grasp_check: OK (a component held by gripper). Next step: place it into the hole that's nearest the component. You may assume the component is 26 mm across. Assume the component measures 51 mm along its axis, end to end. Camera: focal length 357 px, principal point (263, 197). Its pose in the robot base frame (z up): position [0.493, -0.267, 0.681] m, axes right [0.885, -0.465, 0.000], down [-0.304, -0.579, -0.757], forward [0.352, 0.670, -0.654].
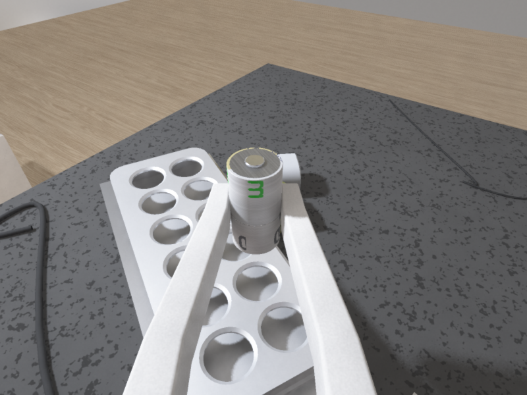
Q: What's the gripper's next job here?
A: It's lined up and straight, so guide it straight in.
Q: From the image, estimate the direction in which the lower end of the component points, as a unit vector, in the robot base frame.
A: [0.00, 0.00, -1.00]
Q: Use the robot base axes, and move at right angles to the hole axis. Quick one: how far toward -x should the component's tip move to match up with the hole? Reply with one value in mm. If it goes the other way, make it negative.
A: -0.2
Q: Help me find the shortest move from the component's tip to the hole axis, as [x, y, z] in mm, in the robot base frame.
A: [0.2, 0.4, 0.0]
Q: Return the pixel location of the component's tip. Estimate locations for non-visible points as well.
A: (256, 236)
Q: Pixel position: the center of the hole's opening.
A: (257, 280)
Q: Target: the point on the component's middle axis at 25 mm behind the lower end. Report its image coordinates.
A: (255, 203)
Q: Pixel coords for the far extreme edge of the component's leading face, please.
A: (255, 220)
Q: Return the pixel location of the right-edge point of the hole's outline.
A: (278, 280)
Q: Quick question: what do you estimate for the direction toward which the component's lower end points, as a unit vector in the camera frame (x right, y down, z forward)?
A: [0.00, 0.76, 0.65]
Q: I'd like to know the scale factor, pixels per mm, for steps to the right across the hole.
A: 1.6
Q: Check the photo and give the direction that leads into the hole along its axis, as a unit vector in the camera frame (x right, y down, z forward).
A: [0.00, 0.76, 0.65]
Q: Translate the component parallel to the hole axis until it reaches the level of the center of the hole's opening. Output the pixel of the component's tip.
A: (257, 281)
